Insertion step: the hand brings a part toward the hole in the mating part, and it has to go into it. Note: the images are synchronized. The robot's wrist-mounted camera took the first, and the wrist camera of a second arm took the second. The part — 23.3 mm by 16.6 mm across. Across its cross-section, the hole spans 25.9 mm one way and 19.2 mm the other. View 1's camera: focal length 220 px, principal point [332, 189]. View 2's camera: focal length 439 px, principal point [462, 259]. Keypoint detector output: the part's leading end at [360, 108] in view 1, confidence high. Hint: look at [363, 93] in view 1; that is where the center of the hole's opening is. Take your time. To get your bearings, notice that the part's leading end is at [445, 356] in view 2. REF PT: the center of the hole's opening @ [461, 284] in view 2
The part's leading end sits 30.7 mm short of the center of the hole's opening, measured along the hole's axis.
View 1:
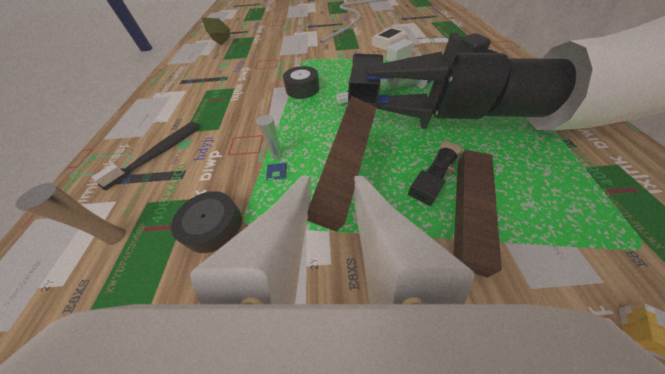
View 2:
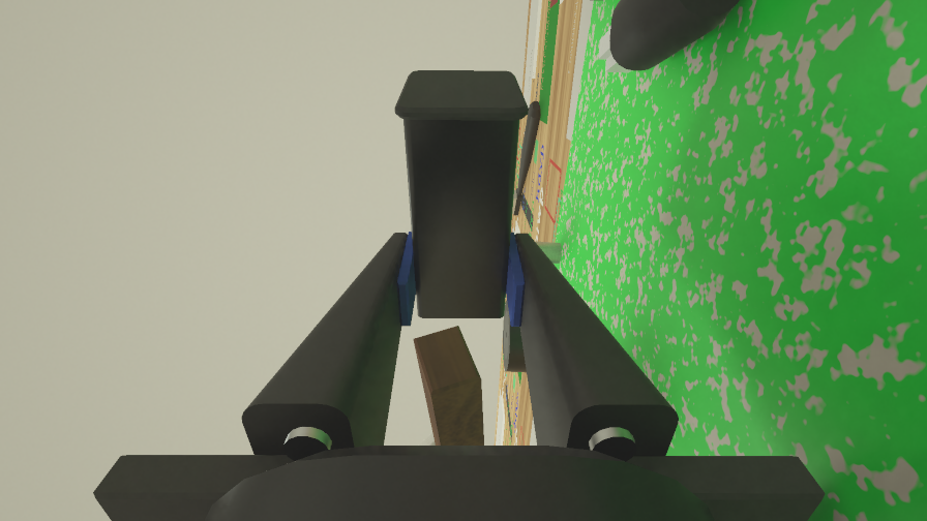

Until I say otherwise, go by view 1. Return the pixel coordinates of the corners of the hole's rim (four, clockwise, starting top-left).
[350, 83], [378, 85], [375, 103], [349, 101]

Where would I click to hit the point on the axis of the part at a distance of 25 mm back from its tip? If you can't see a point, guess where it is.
[354, 127]

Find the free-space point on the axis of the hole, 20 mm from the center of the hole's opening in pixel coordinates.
[361, 106]

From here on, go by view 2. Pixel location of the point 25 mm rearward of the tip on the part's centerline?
[450, 396]

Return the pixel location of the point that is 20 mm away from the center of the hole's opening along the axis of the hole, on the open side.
[460, 333]

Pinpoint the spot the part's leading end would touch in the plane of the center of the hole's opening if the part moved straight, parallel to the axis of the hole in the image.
[443, 283]

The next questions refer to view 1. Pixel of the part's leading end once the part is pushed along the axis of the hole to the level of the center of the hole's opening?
[363, 88]

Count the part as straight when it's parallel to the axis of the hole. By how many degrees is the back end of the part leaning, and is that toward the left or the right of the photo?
6.8°, toward the left.

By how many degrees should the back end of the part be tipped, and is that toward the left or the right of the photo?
6.8°, toward the right.

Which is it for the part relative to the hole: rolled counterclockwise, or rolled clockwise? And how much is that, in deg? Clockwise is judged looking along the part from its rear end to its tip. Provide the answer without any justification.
18.3 degrees clockwise

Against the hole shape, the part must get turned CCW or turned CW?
CCW

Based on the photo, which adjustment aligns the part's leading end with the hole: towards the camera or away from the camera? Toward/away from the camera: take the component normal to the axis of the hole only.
Away

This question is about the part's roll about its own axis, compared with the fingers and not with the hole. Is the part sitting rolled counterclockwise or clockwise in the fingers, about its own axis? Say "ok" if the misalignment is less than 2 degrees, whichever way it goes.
Clockwise

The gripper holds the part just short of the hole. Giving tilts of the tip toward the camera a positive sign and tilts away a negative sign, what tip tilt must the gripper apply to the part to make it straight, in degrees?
-3.7°

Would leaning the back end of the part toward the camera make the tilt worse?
No
